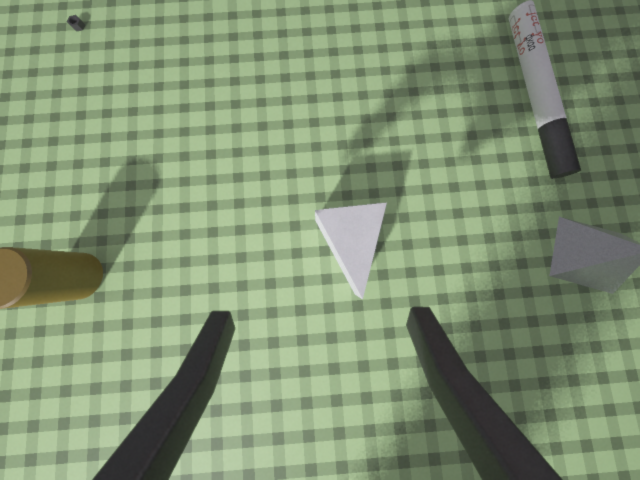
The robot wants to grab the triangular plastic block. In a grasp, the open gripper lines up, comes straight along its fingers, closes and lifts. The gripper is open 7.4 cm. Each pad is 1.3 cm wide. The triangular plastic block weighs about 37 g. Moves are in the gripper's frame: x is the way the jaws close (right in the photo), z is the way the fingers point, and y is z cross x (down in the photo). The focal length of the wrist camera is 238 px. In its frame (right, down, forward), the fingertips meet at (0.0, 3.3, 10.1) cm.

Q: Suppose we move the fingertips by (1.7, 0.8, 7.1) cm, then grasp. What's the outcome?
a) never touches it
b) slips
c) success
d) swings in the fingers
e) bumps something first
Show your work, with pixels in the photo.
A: Open fingertips: (291, 243) and (397, 241)
Their height above the table: 1.3 cm
Way in: clear.
The fingers overlap it by 3.0 cm from their tips.
Width at the pads: 3.2 cm
Once gripped, the pads press on it about 20° from head-on.
Weight: about 37 g
Center of mass: (351, 239)
The pads can hold that.
Answer: c
